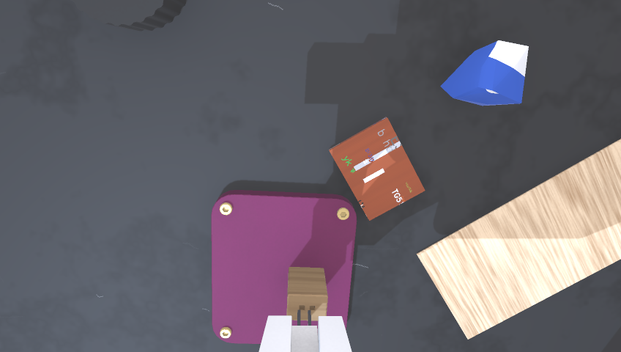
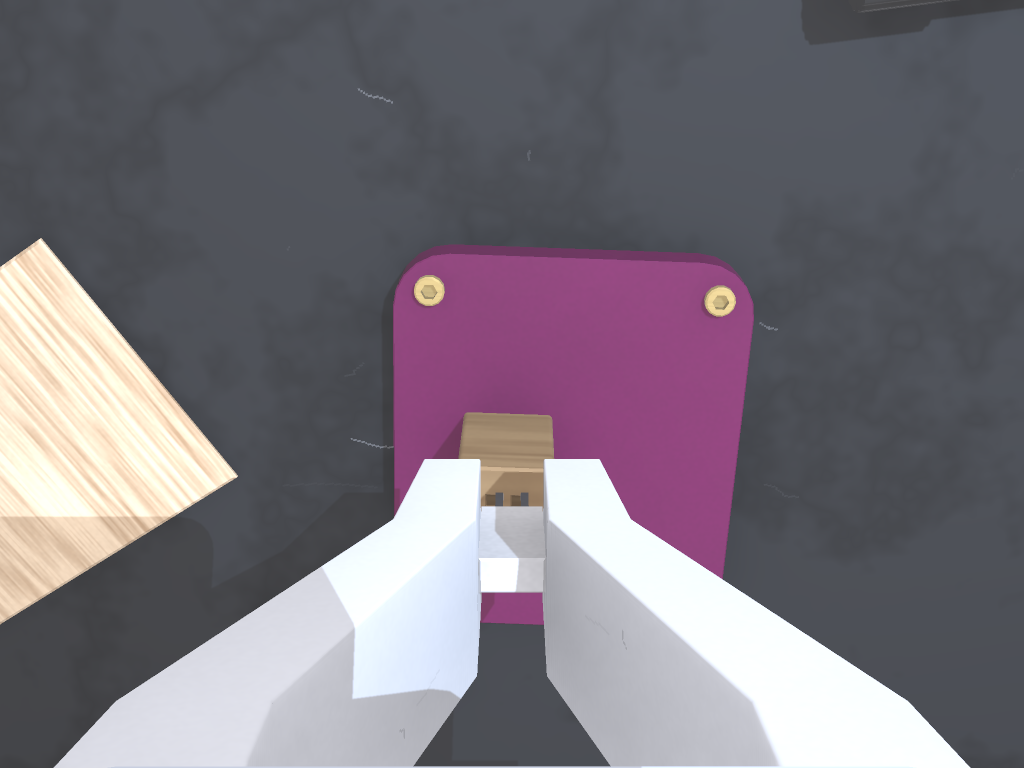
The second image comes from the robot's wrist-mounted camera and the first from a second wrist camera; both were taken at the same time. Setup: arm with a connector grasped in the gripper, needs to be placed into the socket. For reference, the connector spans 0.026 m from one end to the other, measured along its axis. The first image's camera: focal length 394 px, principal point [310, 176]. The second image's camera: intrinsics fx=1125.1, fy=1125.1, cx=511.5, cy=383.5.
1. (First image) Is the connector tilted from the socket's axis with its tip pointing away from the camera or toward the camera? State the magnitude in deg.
Toward, 6 degrees
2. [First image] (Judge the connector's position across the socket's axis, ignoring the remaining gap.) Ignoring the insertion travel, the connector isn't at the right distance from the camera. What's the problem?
It's too far from the camera.
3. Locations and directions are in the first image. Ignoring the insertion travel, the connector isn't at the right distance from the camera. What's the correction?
Bring it closer to the camera.
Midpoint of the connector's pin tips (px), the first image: [304, 311]
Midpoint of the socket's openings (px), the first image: [307, 308]
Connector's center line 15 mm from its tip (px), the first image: [304, 344]
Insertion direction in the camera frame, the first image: [-0.04, -0.27, 0.96]
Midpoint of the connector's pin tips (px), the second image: [511, 496]
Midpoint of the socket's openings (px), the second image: [504, 501]
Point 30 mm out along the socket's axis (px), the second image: [500, 623]
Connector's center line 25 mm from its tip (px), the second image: [511, 574]
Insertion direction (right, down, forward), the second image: [0.01, -0.37, 0.93]
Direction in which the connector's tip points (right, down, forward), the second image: [0.00, -0.28, 0.96]
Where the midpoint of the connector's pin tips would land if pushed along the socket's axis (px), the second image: [512, 495]
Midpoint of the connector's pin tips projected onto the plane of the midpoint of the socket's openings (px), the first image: [304, 310]
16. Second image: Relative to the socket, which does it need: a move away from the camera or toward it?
away
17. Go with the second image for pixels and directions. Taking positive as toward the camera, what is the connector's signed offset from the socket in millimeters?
+1.0 mm
